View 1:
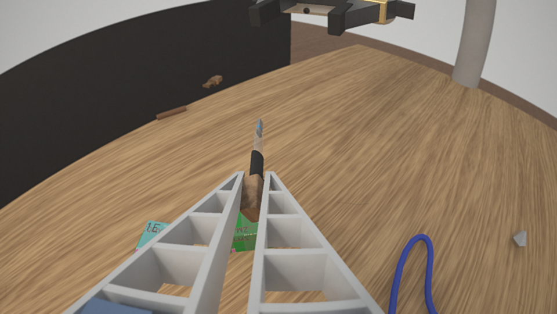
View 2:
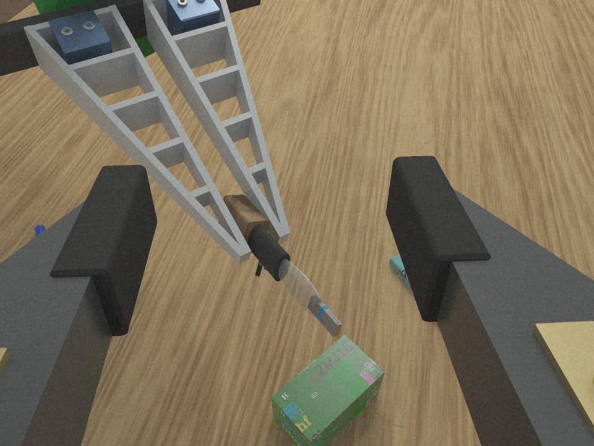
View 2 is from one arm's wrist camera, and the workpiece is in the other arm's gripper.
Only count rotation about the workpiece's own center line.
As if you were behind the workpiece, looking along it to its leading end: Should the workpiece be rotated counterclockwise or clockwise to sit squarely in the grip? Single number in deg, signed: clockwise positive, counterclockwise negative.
23

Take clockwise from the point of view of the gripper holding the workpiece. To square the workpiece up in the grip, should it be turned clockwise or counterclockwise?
clockwise

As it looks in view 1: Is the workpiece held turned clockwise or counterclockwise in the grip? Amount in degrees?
counterclockwise, 23 degrees

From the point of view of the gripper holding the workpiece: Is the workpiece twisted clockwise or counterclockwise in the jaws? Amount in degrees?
counterclockwise, 23 degrees

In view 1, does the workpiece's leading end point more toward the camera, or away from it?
away
